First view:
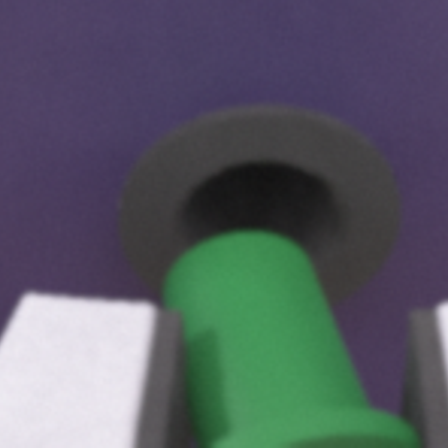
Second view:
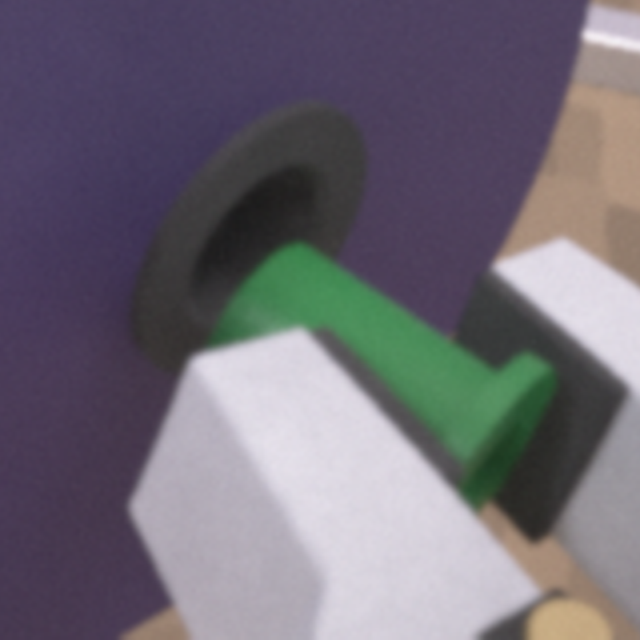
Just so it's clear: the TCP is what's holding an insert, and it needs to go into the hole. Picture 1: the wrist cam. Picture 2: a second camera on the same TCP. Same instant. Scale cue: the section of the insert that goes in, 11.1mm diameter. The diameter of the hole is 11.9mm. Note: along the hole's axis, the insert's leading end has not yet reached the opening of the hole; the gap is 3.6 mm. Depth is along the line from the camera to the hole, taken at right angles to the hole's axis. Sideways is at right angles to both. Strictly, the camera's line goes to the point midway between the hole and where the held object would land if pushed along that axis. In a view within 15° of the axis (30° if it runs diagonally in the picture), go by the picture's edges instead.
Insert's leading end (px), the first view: [238, 288]
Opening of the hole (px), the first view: [261, 228]
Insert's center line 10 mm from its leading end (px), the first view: [269, 385]
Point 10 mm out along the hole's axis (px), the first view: [272, 320]
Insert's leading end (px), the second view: [259, 317]
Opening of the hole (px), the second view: [260, 248]
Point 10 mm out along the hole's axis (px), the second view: [352, 326]
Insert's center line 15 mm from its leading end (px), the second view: [419, 434]
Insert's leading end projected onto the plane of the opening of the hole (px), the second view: [229, 289]
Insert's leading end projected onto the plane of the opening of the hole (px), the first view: [236, 257]
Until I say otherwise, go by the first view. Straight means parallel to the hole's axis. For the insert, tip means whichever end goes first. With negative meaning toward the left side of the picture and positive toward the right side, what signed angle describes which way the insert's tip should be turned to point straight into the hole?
+8°
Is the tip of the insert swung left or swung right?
It's swung left.
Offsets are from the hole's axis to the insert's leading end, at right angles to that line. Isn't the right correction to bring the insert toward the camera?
Yes
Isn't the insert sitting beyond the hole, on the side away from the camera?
Yes
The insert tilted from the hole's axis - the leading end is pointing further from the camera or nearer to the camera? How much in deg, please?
1° nearer
